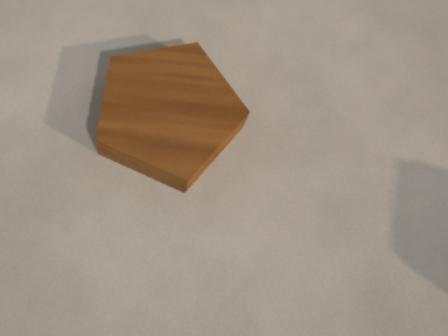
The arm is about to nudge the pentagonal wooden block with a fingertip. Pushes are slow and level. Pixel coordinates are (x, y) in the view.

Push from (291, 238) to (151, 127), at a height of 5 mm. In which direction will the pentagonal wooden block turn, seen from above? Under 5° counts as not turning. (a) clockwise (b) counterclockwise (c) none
a
